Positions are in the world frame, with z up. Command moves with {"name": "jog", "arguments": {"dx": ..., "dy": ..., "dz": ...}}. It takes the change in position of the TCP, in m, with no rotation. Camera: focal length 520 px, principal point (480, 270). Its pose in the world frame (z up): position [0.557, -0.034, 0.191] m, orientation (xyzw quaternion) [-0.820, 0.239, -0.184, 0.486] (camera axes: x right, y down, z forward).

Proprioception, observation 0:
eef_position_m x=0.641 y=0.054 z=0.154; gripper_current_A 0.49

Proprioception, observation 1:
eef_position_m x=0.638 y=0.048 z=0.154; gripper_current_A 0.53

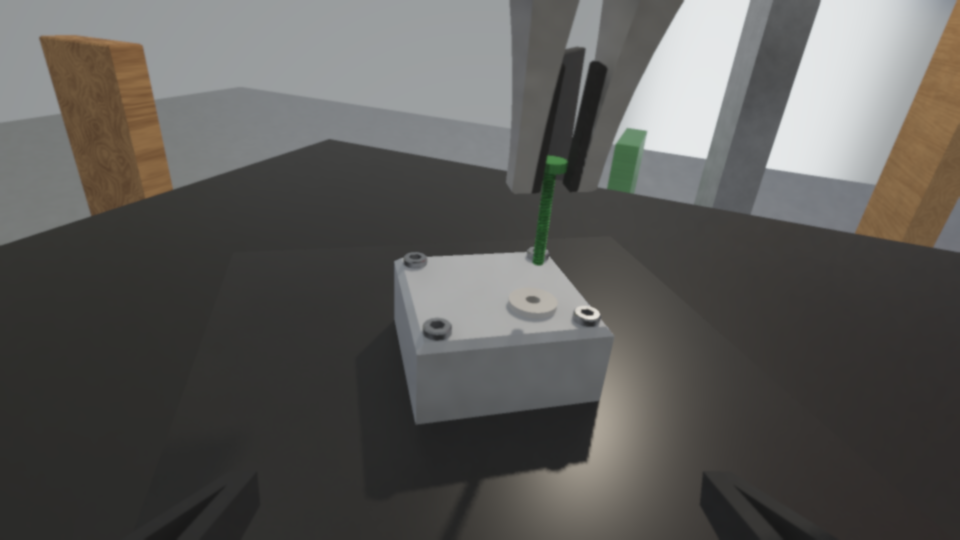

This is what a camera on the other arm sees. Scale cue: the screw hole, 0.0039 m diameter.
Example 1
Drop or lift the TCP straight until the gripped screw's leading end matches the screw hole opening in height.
{"name": "jog", "arguments": {"dx": 0.000, "dy": 0.000, "dz": -0.010}}

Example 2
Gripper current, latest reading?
0.53 A

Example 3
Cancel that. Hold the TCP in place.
{"name": "jog", "arguments": {"dx": 0.000, "dy": 0.000, "dz": 0.000}}
